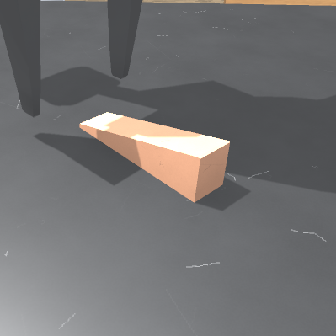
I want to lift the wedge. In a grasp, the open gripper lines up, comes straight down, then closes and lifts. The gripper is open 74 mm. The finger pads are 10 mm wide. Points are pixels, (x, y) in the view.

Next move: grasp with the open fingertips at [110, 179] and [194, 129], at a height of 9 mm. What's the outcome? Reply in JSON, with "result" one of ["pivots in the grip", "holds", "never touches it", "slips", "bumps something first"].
{"result": "holds"}
